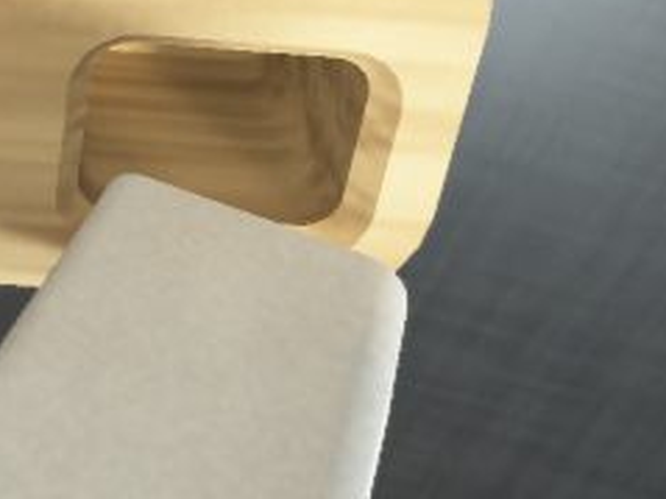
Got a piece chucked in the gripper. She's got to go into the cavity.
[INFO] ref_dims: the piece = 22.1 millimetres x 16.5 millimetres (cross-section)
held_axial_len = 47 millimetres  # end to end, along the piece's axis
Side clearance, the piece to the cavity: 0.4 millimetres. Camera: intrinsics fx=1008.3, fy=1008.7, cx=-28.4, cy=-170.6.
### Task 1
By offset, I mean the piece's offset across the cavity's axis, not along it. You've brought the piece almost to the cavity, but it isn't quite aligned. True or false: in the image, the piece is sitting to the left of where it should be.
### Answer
True
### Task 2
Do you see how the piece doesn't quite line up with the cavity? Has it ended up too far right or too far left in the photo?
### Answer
It's ended up too far left.
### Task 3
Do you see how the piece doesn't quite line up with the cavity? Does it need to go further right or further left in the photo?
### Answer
It needs to go further right.
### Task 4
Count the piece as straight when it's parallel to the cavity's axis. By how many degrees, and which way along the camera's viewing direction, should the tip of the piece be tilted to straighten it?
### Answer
10° toward the camera
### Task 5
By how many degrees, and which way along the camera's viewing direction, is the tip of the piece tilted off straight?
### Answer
10° away from the camera
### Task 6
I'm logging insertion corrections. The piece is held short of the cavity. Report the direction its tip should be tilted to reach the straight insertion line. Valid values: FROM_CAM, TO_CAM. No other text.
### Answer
TO_CAM
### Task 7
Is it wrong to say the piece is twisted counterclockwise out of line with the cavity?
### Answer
No
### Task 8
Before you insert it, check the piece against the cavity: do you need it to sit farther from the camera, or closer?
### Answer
Closer
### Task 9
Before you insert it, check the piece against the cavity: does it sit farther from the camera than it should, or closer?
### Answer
Farther
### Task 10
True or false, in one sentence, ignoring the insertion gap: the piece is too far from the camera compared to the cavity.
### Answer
True, it is too far from the camera.
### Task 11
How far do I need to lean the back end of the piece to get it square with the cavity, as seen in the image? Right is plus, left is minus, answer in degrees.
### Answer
27°
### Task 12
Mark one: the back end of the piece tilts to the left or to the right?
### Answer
left
